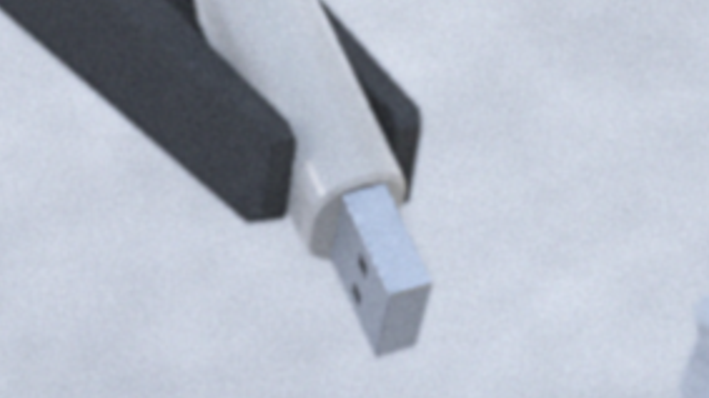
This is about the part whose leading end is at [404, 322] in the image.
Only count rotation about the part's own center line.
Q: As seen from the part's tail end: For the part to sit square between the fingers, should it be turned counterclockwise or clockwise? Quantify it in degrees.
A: 14° counterclockwise

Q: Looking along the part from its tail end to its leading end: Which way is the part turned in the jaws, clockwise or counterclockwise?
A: Clockwise

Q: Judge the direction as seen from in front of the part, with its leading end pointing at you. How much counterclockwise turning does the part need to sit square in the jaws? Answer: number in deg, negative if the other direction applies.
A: -14
